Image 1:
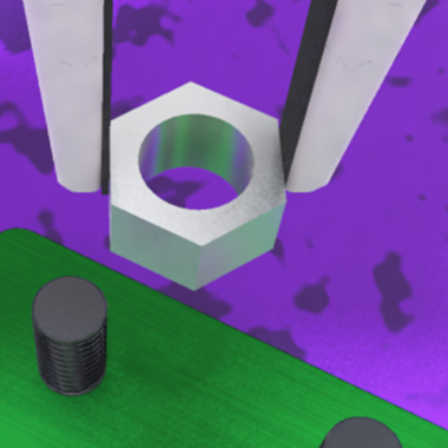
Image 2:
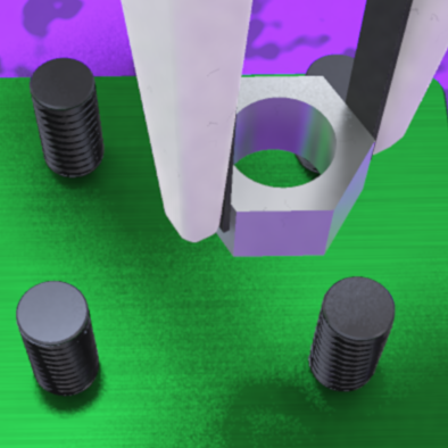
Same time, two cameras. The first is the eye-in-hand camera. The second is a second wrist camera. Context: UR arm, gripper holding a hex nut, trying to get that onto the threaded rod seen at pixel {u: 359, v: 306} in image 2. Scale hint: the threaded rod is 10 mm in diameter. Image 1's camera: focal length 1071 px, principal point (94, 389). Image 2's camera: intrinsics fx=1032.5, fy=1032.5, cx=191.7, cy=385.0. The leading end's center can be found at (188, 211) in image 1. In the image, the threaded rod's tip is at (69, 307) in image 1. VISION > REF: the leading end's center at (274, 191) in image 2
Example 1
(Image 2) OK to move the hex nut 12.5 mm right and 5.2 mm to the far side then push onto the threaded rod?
Yes. It's already straight, so go ahead.
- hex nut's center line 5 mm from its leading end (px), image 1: (192, 182)
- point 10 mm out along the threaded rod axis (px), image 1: (67, 267)
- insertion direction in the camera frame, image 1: [0.00, 0.41, 0.91]
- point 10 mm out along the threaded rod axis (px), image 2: (371, 268)
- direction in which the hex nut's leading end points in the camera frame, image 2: [0.00, 0.41, 0.91]
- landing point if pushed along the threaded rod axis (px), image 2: (258, 320)
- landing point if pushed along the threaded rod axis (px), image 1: (169, 342)
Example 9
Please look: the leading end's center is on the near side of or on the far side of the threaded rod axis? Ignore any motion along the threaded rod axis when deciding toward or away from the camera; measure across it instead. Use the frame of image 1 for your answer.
near side
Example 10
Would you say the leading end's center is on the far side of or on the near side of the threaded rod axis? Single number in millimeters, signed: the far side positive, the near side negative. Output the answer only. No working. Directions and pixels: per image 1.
-4.2
